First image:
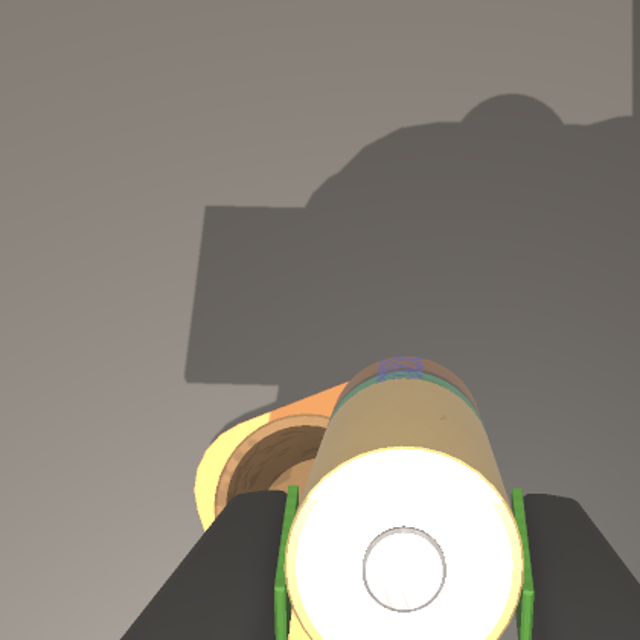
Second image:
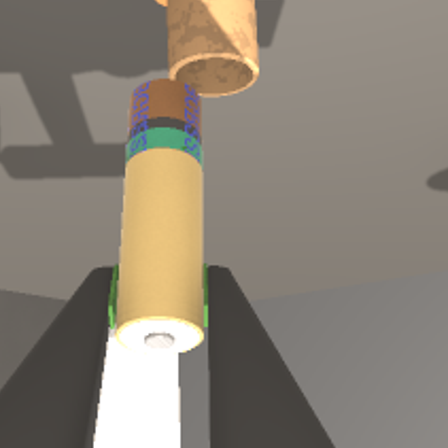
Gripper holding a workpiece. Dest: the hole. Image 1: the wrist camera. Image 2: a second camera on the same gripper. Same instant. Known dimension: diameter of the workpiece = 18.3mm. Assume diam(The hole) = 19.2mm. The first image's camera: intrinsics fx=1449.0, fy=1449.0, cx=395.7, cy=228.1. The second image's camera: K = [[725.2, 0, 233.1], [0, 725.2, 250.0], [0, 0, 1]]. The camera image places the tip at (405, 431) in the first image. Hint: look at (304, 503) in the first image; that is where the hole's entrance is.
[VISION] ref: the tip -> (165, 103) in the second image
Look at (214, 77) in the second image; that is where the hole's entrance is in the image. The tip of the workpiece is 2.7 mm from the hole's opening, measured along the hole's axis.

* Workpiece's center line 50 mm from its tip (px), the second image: (161, 274)

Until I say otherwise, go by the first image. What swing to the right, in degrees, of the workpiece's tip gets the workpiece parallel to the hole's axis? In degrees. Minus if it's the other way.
1.5

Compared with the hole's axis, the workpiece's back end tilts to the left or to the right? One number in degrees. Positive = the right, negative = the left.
1.5

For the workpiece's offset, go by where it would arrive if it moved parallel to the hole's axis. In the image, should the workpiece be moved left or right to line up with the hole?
Left
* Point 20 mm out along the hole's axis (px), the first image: (286, 484)
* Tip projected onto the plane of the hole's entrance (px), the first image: (406, 434)

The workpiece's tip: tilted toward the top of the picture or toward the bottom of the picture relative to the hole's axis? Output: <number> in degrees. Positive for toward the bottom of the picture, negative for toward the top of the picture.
-17.7

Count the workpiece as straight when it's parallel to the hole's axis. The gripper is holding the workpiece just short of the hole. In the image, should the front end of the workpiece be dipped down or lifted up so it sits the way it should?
down
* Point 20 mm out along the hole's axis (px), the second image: (217, 153)
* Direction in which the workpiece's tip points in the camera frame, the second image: [-0.03, -0.85, 0.52]
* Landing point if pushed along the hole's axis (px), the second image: (165, 93)

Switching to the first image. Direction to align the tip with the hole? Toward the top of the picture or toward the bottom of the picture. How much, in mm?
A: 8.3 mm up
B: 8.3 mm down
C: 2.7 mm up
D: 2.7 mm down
B

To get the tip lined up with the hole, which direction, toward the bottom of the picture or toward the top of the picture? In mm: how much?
Down, 8.3 mm
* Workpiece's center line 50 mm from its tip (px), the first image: (404, 523)
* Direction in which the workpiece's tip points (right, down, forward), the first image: [0.01, -0.02, 1.00]
